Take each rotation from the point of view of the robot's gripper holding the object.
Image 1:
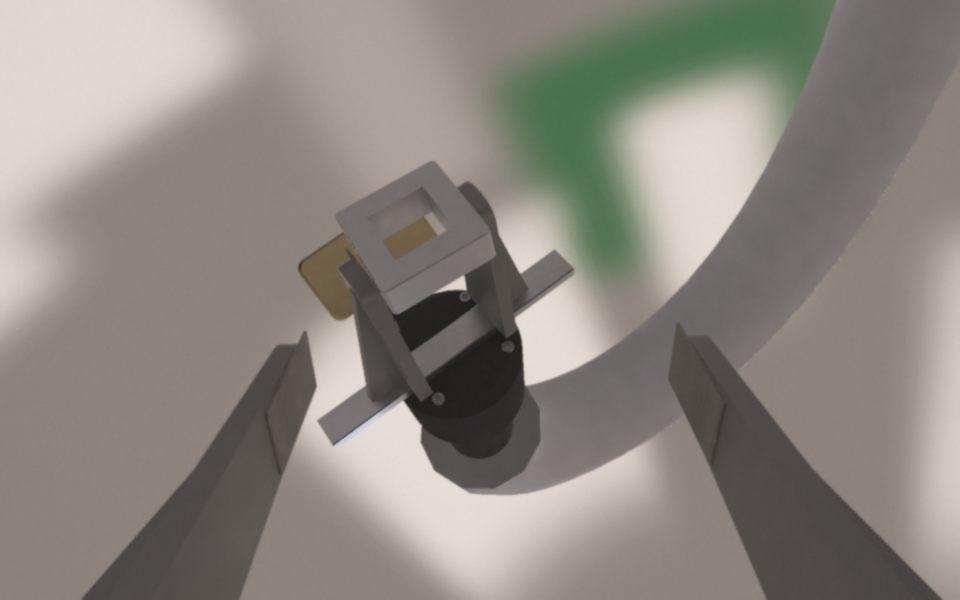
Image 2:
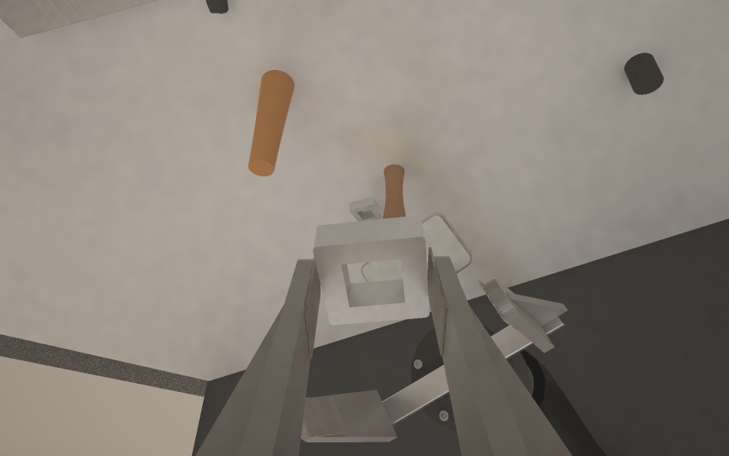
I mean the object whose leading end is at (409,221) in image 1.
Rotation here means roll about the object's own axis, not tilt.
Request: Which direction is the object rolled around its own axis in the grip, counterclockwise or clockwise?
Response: counterclockwise
